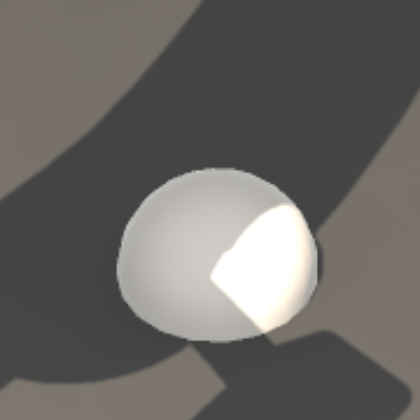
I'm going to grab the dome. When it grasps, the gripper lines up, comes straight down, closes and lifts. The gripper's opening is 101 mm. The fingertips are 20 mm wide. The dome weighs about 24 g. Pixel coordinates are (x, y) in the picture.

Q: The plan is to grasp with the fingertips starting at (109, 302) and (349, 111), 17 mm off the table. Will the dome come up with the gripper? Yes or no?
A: No
